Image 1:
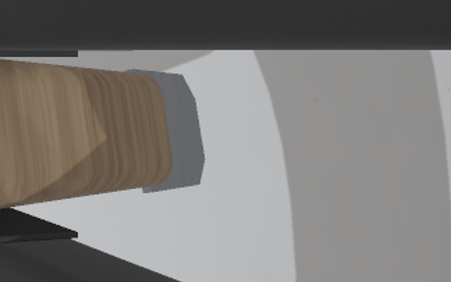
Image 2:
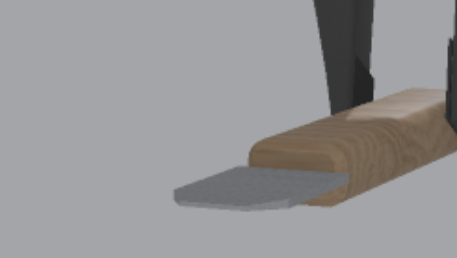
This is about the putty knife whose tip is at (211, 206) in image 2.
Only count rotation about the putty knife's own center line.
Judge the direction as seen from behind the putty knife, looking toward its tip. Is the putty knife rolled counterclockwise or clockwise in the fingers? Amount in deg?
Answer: Counterclockwise, 10°

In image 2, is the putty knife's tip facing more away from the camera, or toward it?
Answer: Toward
